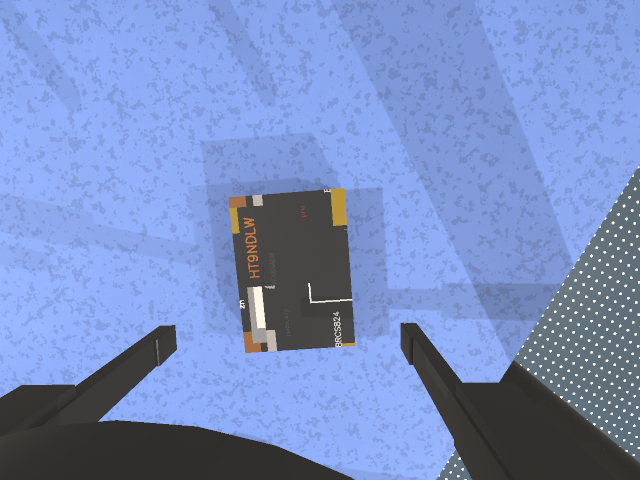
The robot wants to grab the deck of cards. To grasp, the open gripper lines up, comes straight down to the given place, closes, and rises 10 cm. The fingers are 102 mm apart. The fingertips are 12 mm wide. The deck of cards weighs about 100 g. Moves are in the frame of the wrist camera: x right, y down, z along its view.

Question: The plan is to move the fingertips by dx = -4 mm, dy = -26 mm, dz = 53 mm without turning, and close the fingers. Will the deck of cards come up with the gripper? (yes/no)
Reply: yes
